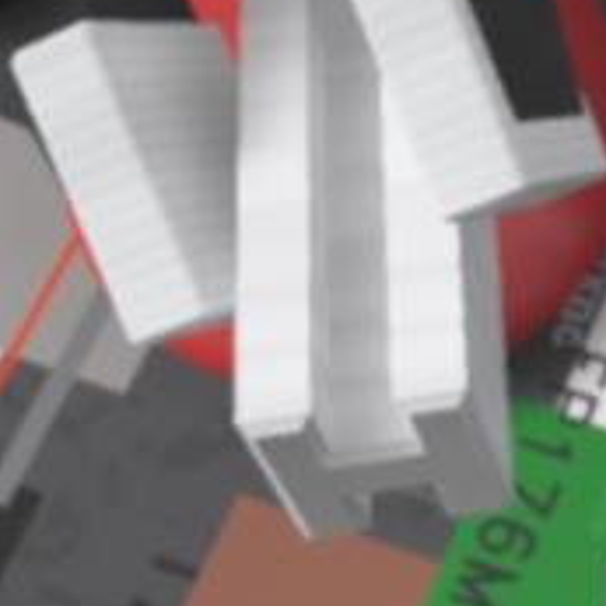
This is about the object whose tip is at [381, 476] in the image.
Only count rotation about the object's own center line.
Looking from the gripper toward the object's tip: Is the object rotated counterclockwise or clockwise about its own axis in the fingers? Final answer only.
counterclockwise
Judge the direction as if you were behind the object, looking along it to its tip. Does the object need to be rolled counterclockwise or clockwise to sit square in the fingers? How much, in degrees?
clockwise, 18.0°
